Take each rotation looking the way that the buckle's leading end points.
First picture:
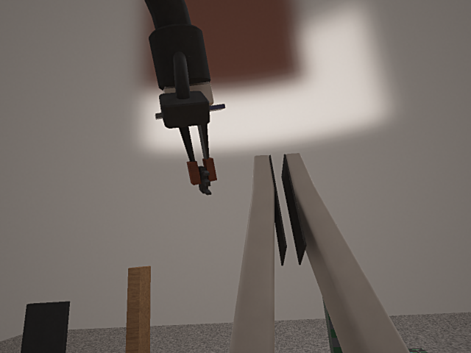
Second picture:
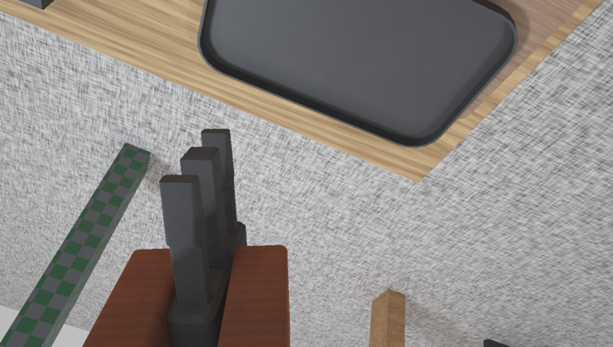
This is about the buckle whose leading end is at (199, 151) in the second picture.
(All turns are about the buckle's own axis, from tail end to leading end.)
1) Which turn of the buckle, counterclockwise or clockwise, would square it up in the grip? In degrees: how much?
Clockwise, 5 degrees
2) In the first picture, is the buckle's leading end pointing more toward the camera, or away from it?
Toward
